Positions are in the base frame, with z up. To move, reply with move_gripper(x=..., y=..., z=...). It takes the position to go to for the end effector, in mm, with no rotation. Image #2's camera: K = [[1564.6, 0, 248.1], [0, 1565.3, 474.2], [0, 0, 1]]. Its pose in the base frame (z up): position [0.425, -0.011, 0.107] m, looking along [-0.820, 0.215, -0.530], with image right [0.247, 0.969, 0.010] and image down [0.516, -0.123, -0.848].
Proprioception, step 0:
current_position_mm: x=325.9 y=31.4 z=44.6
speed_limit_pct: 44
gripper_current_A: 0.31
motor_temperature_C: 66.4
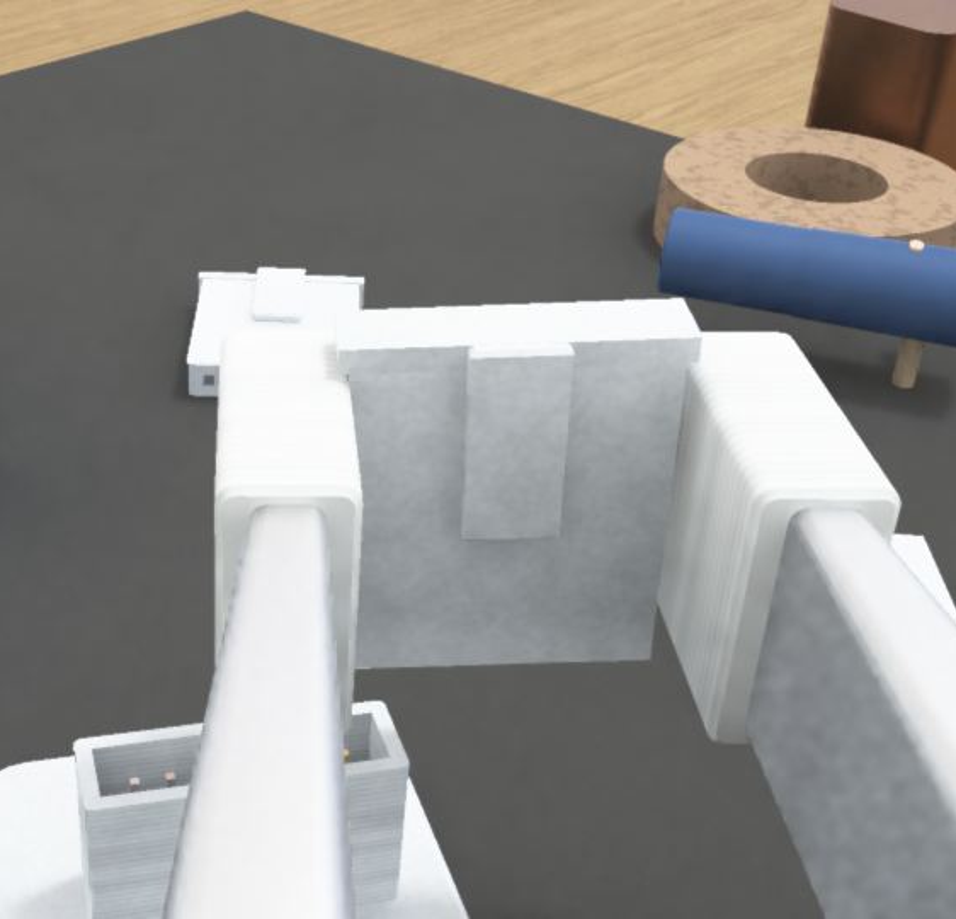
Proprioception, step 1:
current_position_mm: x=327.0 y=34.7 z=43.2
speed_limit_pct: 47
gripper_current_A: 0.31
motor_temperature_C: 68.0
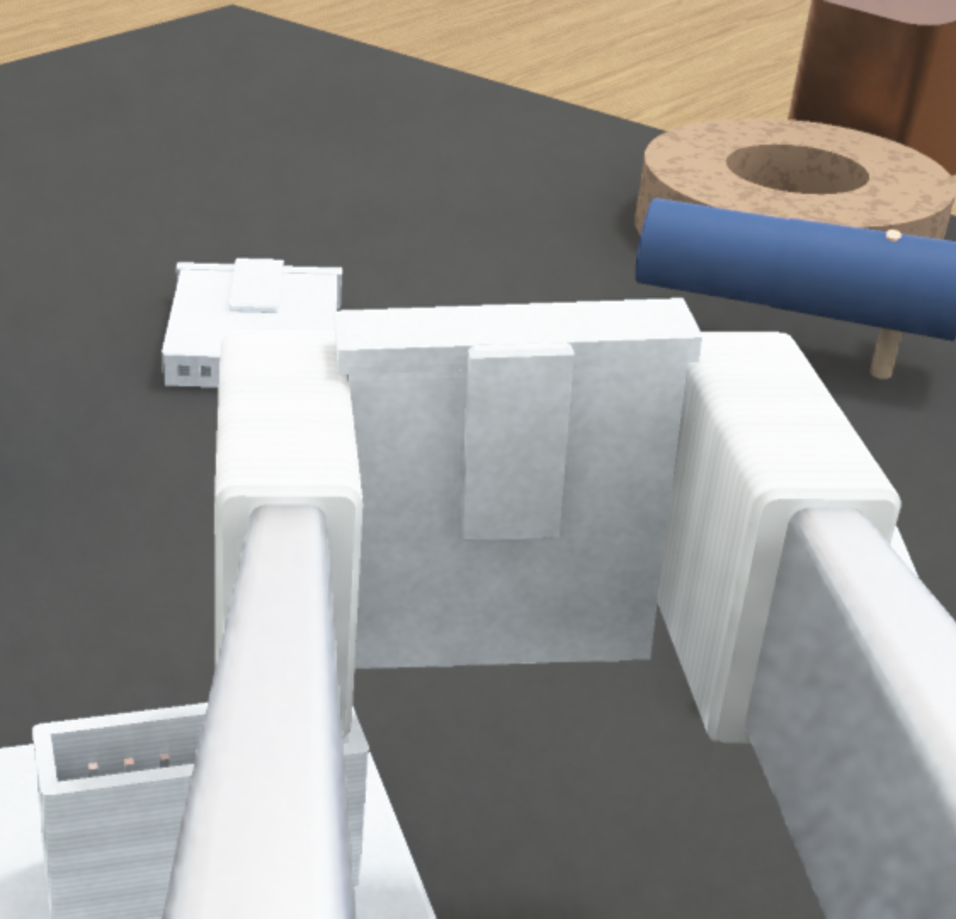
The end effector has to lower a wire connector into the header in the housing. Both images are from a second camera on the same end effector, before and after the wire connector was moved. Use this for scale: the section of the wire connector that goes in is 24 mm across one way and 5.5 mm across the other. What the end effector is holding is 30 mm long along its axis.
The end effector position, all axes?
x=327.0 y=34.7 z=43.2

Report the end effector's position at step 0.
x=325.9 y=31.4 z=44.6
